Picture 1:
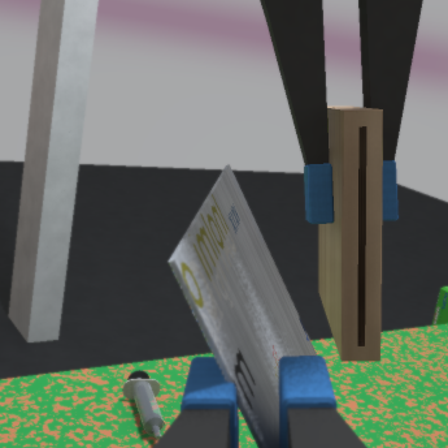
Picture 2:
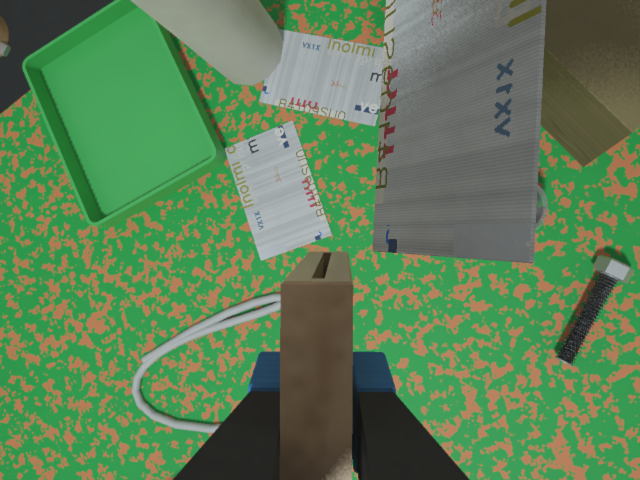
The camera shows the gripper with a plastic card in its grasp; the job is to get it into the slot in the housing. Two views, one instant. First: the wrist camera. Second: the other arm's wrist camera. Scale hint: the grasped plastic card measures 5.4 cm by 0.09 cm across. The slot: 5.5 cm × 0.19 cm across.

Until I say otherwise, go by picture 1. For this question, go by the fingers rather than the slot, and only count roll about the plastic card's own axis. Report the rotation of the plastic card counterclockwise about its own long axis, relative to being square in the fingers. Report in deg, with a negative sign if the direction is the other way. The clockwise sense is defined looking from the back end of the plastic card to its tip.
24
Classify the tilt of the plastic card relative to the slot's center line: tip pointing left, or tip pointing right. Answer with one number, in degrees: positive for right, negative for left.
3
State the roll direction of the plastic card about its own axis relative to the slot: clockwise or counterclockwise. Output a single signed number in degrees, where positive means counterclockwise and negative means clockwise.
24
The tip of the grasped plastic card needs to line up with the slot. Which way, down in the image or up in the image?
Up
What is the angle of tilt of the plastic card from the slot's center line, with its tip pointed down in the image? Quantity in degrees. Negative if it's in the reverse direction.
-3
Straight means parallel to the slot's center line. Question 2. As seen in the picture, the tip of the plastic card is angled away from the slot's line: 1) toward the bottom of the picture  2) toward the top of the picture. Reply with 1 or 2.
2
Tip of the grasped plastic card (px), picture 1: (273, 263)
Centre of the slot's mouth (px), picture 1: (362, 238)
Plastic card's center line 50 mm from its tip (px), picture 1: (266, 339)
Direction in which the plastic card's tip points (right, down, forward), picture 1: [0.05, -0.19, 0.98]
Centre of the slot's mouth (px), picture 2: (324, 262)
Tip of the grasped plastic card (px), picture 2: (435, 256)
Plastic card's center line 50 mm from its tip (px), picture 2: (448, 7)
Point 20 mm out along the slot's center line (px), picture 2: (324, 157)
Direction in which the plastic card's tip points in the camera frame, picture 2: [-0.06, 1.00, -0.02]
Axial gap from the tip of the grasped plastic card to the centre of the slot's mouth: 1 mm
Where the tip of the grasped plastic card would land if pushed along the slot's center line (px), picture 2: (435, 260)
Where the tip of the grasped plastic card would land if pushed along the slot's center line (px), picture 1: (273, 263)
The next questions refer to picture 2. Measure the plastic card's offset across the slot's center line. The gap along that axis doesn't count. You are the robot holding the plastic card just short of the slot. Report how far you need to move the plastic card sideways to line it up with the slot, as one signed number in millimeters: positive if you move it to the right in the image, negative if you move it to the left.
-22 mm
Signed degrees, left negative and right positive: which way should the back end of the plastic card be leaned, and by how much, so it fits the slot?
-3°
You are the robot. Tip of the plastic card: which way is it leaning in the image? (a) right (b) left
b
